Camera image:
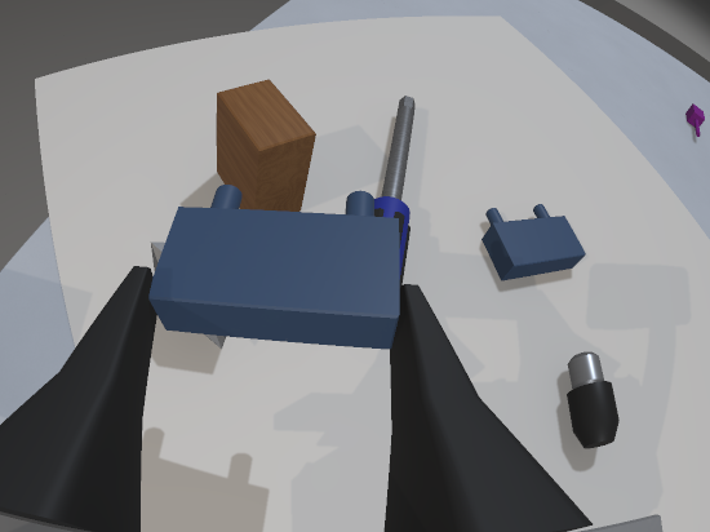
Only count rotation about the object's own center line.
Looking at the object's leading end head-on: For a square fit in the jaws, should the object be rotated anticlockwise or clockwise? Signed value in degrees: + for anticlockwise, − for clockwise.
+7
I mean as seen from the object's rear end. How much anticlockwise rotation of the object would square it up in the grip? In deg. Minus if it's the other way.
-7
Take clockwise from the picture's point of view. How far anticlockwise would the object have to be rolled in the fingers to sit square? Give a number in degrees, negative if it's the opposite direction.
-7
